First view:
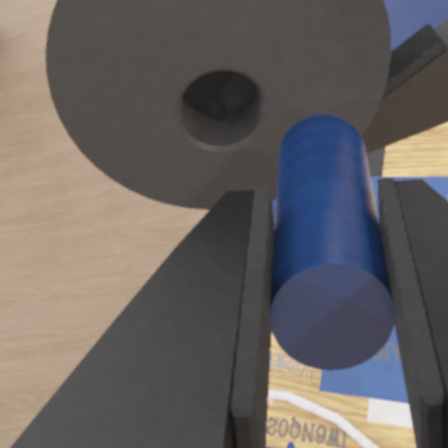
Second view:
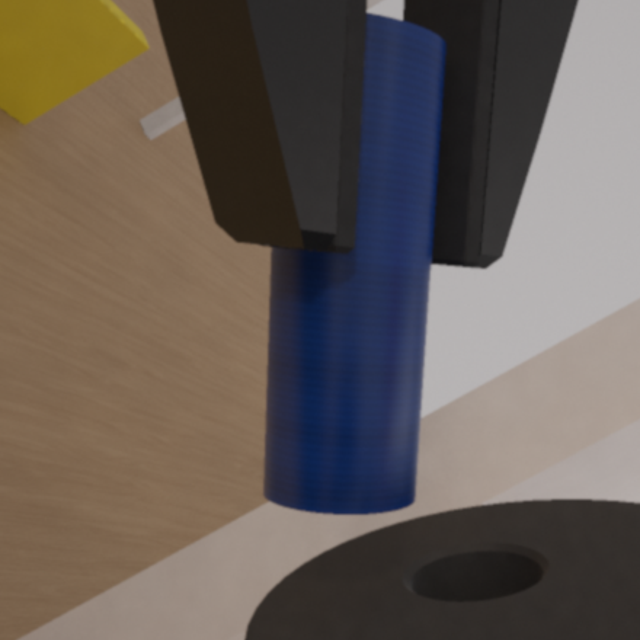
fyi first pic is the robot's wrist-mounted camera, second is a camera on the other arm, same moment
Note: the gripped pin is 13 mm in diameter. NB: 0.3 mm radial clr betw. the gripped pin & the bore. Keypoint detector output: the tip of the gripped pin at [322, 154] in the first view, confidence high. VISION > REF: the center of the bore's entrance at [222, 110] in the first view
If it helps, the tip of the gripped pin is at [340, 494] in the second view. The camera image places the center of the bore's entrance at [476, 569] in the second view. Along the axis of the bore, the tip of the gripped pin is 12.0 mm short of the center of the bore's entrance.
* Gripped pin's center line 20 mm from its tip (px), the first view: [326, 226]
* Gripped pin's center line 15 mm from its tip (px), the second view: [349, 323]
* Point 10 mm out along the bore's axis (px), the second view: [468, 477]
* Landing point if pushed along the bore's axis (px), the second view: [356, 618]
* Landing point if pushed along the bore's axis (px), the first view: [309, 117]
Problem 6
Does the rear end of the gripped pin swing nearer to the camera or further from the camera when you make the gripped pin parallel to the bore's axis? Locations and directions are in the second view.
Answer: Nearer
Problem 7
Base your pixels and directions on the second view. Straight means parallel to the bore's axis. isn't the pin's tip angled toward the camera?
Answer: yes
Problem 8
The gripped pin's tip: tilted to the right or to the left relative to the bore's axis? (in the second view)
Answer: Left
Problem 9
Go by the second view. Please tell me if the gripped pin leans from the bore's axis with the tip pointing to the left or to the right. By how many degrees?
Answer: 9 degrees left
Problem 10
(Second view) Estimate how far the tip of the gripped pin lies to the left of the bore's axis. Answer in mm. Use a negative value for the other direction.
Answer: 11.9
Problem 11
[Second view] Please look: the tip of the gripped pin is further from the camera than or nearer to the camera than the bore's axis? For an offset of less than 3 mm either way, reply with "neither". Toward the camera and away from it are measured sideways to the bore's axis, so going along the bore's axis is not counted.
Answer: Nearer
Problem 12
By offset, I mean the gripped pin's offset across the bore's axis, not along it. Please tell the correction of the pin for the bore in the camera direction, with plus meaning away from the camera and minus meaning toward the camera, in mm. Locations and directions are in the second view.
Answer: +8.1 mm
